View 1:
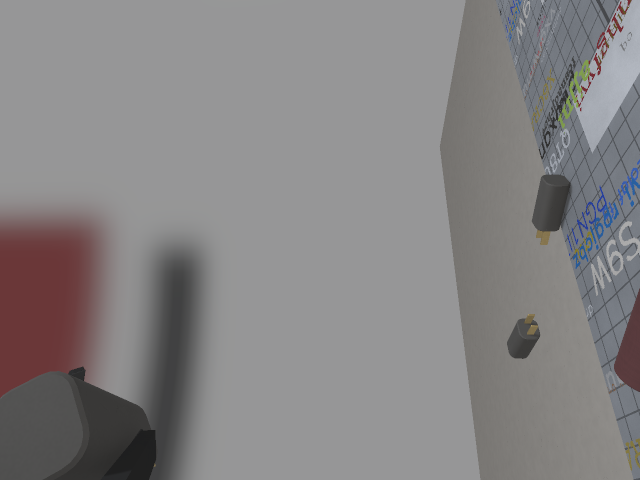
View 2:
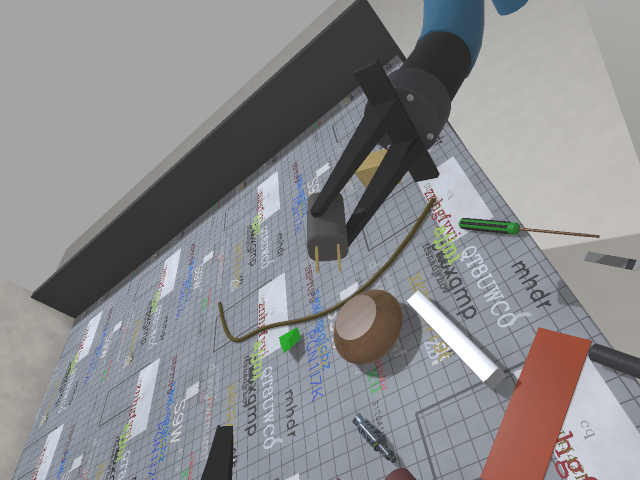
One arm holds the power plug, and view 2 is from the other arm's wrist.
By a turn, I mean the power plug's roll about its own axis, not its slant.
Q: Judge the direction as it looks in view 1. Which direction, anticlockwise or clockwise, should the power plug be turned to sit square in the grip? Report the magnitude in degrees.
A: Clockwise, 26 degrees
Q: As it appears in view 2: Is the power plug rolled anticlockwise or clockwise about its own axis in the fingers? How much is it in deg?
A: Clockwise, 26 degrees
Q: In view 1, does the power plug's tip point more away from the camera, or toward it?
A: Away
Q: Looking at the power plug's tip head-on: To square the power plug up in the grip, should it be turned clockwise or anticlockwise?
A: Anticlockwise
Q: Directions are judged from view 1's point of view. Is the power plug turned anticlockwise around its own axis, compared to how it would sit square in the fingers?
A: Yes
